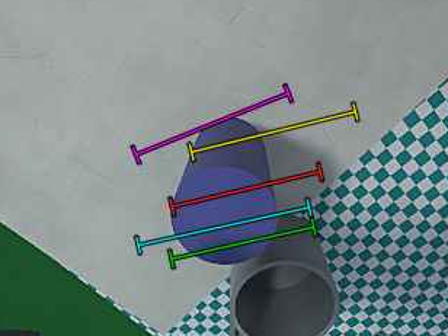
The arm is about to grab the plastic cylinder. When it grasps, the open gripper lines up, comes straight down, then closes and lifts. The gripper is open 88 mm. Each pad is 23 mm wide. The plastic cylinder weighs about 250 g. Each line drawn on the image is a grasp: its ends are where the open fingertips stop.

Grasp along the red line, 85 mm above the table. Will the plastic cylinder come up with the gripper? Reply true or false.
true
